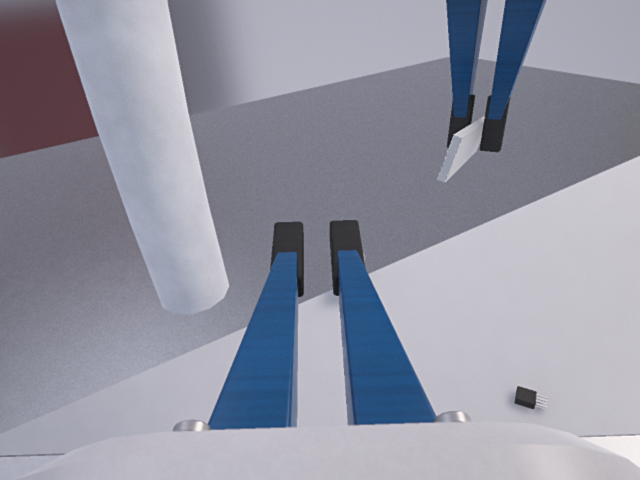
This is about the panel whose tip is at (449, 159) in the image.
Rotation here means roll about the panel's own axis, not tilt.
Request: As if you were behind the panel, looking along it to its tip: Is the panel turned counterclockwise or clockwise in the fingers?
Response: counterclockwise
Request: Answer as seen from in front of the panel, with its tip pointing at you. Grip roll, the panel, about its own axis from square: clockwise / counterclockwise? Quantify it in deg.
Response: 13° clockwise
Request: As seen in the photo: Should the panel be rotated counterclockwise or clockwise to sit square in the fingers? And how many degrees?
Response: 13° counterclockwise
